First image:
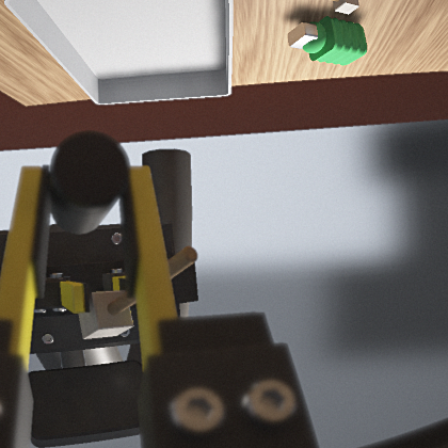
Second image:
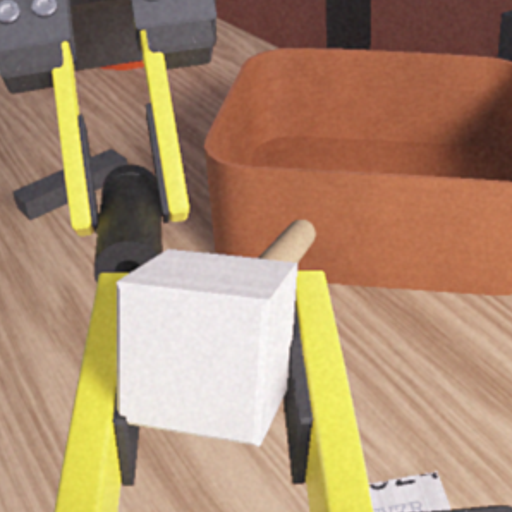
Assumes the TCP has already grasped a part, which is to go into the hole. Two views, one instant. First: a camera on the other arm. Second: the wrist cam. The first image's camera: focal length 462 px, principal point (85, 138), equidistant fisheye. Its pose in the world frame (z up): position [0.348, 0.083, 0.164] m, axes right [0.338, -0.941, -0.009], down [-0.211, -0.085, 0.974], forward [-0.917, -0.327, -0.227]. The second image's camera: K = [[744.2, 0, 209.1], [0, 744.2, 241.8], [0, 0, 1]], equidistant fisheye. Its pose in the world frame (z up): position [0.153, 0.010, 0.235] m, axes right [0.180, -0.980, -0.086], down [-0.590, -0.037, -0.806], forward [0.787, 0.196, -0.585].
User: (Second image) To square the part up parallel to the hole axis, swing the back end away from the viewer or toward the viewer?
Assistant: Away
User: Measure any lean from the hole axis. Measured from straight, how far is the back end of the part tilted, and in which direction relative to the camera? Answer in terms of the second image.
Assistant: 21°, toward the camera
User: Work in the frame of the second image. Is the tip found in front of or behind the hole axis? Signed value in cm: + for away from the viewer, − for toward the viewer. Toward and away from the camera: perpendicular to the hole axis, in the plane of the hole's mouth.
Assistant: -0.88
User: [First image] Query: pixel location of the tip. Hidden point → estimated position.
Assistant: (192, 253)
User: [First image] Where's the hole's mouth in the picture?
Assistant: (78, 206)
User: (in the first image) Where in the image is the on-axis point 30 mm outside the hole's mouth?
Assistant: (72, 224)
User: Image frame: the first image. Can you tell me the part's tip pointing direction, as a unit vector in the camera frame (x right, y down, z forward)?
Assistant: [0.38, -0.59, -0.71]
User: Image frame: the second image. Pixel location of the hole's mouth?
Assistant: (128, 272)
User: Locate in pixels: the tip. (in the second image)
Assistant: (301, 232)
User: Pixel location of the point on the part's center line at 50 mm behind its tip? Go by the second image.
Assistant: (218, 330)
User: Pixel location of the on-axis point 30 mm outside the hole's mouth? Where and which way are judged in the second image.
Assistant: (126, 383)
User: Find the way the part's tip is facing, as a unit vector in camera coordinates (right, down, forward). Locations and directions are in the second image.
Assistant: [0.27, -0.20, 0.94]
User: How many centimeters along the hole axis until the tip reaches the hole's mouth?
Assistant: 1.07 cm
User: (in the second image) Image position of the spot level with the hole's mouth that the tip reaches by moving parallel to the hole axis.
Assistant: (289, 202)
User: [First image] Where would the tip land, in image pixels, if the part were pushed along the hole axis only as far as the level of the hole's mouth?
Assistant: (205, 249)
